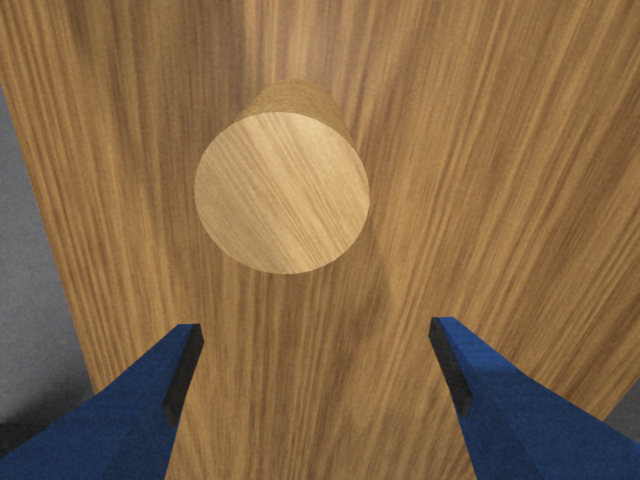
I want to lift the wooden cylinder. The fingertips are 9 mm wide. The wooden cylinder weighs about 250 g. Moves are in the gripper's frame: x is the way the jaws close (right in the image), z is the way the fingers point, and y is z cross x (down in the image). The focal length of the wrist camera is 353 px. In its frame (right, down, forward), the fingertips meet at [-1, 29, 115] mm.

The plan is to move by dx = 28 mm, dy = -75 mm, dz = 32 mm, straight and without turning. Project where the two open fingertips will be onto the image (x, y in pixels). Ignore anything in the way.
[279, 66] and [525, 62]

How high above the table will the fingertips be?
126 mm

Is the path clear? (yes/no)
yes

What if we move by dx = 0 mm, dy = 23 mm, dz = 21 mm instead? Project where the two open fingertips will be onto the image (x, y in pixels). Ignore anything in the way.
[226, 336] and [406, 331]

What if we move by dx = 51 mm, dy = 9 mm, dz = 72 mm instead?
[340, 241] and [482, 238]

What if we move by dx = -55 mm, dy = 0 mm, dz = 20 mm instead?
[67, 297] and [267, 292]

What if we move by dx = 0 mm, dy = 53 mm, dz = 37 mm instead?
[241, 358] and [392, 353]
